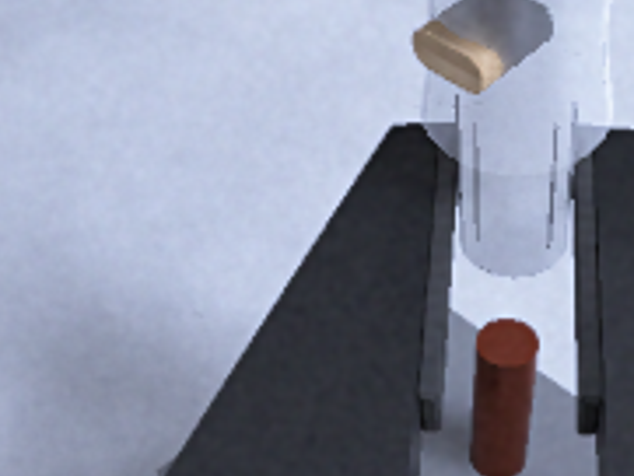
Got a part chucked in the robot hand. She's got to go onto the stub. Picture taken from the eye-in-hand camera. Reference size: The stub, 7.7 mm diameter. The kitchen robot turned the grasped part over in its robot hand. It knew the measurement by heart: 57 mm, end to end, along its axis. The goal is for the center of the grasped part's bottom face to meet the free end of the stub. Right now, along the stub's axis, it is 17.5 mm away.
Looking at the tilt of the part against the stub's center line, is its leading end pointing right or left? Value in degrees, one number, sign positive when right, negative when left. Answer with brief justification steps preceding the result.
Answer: Leading end at [513, 236]
30 mm back along its center line: [518, 21]
If it were straight, that would be at [531, 3]
The difference has a component of 11.9 px left
At about 10.87 px/mm, that's 11.9 / 10.87 = 1.1 mm
Its back end leans asin(1.1 / 30) = 2° that way, so its leading end points right
So: 2
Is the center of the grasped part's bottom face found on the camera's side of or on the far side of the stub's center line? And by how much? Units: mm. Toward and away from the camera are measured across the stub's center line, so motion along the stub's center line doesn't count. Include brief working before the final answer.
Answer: Leading end at [513, 236], stub at [507, 341]
Gap along the axis ≈ 17.5 mm
Pushed straight on, it lands at [505, 341]
Its miss has a component of 0.8 px away from the camera
Scale that way ≈ 6.28 px/mm
Offset = 0.8 / 6.28 = 0.1 mm
So: 0.1 mm to the far side
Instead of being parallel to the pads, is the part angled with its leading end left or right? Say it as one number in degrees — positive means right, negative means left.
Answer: 0
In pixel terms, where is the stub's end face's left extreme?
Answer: [475, 339]
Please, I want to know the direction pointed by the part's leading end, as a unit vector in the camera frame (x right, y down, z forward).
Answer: [0.00, 0.70, 0.71]
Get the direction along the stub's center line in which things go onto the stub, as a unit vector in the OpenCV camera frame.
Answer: [-0.04, 0.77, 0.64]
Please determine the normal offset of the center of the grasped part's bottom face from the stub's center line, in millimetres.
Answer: 0.3
